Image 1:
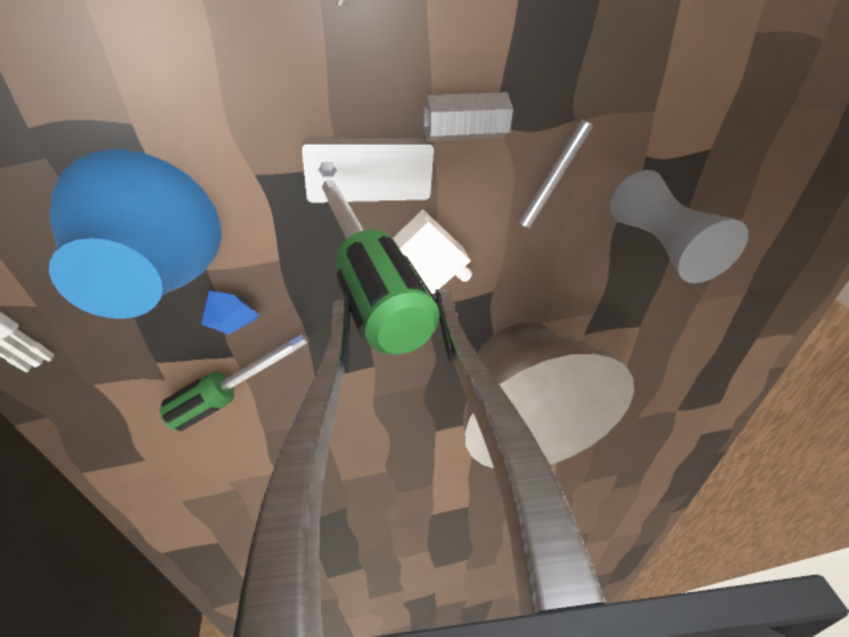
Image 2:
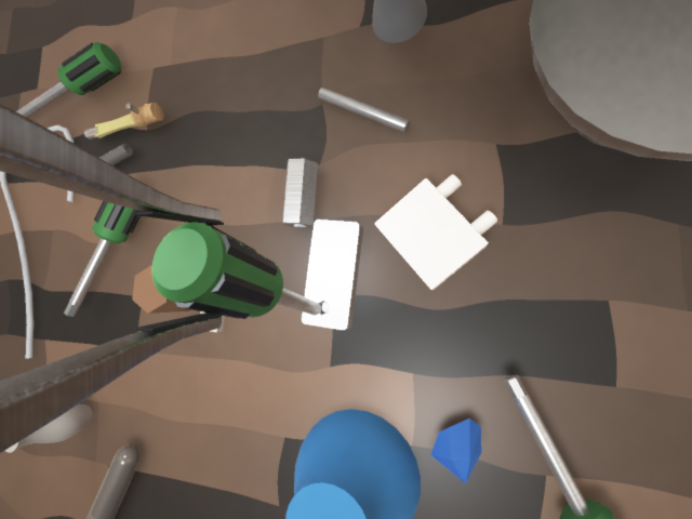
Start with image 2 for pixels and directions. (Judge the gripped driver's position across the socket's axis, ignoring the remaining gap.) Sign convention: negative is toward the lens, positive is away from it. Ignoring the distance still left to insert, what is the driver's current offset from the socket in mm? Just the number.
-1.8
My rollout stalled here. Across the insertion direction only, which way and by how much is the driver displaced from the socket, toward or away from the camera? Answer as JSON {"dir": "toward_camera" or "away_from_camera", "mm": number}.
{"dir": "toward_camera", "mm": 1.8}
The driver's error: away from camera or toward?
Toward the camera.
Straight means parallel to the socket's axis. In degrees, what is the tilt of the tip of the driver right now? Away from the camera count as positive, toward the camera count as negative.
+2°
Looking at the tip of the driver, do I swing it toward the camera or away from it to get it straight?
Toward
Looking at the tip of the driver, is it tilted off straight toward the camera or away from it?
Away
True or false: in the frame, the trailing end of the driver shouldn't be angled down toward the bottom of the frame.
False
